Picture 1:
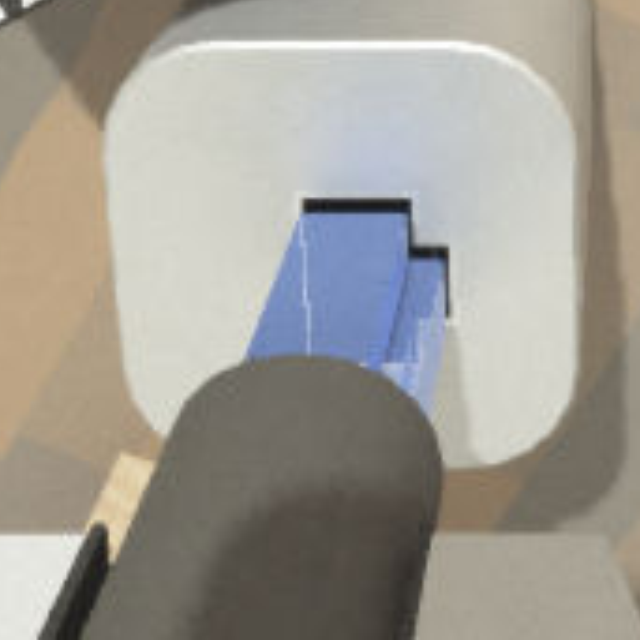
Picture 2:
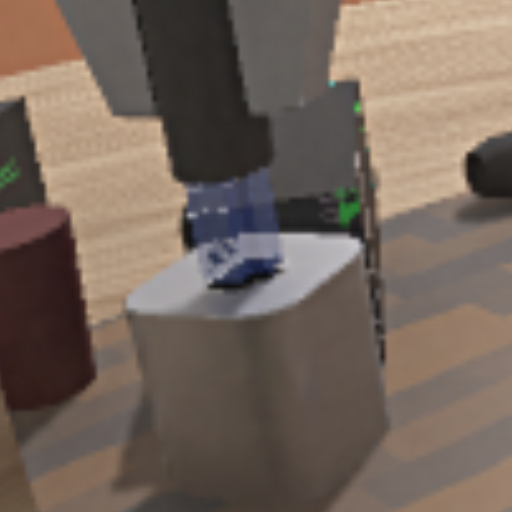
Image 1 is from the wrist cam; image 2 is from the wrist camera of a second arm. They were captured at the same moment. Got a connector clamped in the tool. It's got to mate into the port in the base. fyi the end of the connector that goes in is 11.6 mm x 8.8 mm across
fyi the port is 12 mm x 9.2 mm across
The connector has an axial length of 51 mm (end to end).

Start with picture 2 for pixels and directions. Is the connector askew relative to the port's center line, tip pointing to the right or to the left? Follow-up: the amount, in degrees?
0.0°
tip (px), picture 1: [358, 293]
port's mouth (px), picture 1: [360, 281]
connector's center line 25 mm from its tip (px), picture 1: [262, 620]
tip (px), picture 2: [243, 266]
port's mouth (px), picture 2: [244, 274]
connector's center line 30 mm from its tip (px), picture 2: [205, 68]
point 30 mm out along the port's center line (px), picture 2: [207, 76]
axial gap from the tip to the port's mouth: 0.001 m
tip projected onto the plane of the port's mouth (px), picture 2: [245, 274]
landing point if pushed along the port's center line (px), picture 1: [361, 281]
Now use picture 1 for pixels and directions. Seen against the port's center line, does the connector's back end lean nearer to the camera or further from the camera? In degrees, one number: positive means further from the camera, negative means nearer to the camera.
0.0
